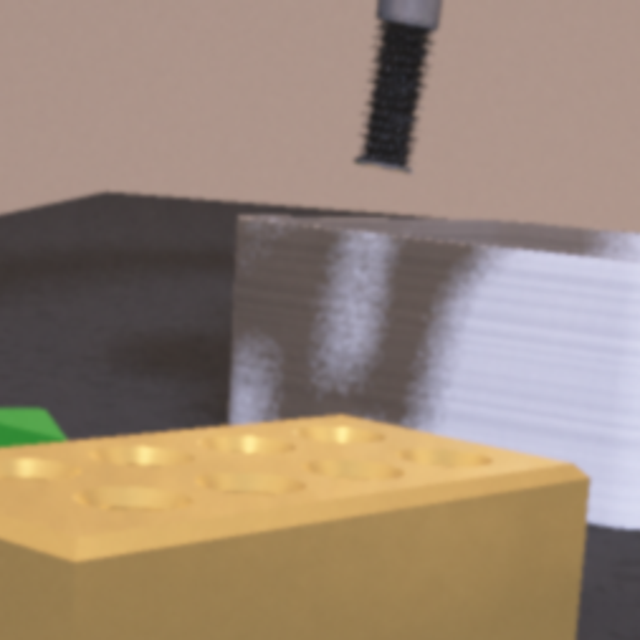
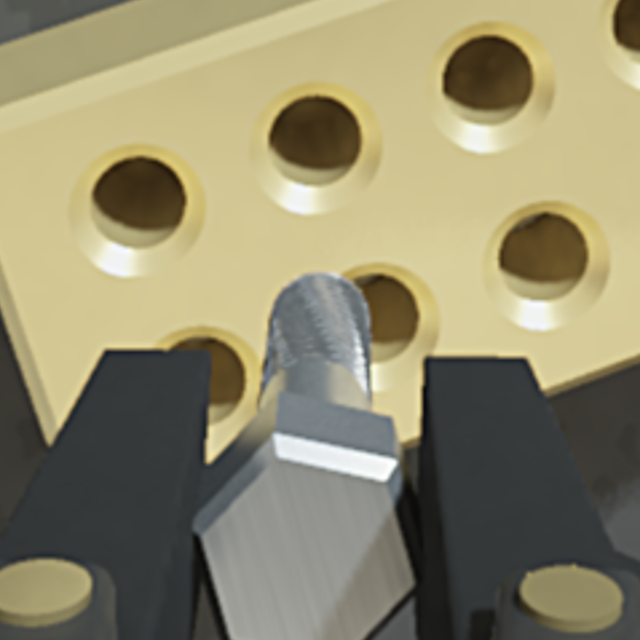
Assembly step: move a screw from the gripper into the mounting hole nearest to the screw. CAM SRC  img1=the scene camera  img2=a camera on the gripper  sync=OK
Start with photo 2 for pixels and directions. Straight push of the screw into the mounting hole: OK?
Not yet. Swing the screw's tail end 4 deg right and 4 deg away from the camera, pivoting on its tip. Shift the screw 2.1 mm right. Then push it straight in.
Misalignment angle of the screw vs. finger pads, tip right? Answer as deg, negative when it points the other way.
0
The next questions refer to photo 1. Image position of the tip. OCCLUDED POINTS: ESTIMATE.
(383, 168)
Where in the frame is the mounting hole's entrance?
(353, 469)
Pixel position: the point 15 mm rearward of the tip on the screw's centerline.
(404, 41)
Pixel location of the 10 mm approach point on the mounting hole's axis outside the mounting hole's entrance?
(358, 391)
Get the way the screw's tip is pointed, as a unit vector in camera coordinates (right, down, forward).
[-0.18, 0.95, 0.26]
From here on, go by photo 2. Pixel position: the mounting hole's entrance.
(316, 147)
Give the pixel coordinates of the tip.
(318, 319)
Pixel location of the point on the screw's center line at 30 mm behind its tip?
(310, 507)
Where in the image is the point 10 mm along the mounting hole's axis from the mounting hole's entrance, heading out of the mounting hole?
(322, 184)
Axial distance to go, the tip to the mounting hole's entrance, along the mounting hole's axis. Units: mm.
37.3 mm
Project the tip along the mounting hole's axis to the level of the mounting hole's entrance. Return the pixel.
(295, 154)
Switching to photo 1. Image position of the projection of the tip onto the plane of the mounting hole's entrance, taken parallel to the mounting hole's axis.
(365, 468)
